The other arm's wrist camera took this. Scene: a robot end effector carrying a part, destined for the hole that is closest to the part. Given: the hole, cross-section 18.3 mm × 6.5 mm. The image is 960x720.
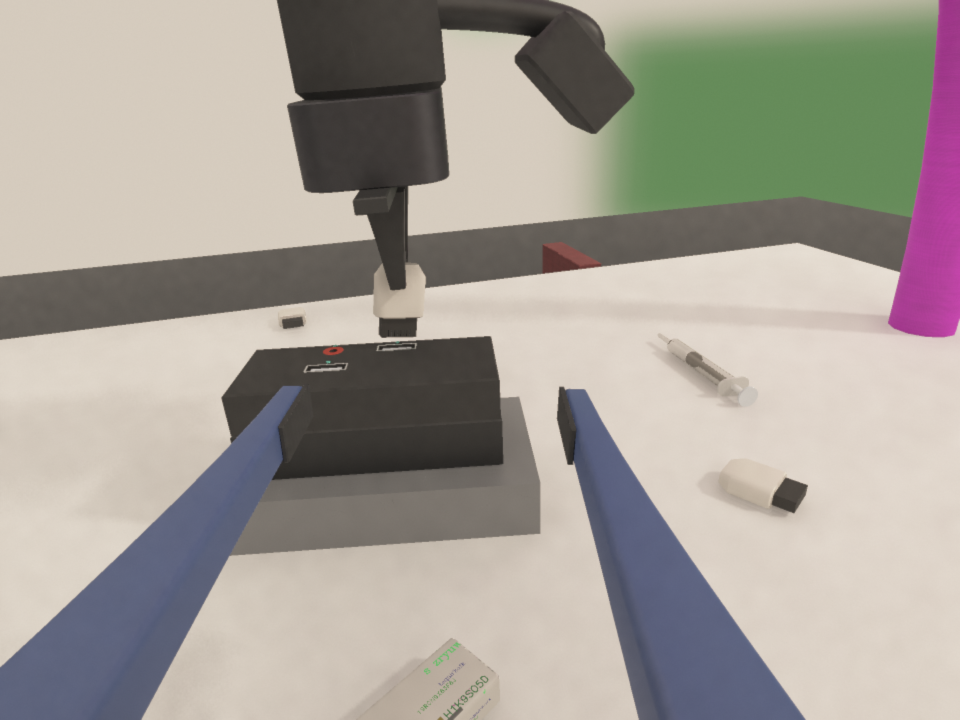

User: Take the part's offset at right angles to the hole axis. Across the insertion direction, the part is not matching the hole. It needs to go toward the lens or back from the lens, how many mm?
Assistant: Toward the lens, 2.4 mm.
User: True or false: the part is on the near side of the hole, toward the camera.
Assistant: False
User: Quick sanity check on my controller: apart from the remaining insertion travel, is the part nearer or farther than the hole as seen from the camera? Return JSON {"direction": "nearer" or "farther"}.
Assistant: {"direction": "farther"}
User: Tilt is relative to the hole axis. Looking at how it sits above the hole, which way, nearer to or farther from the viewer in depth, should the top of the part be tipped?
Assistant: Toward the viewer
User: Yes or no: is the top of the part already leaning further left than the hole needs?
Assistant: no
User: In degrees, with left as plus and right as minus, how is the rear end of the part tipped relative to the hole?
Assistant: -8°
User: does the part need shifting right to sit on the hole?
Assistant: no
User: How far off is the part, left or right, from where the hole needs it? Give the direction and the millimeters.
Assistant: 0.9 mm right
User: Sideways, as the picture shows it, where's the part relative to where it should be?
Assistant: Too far right
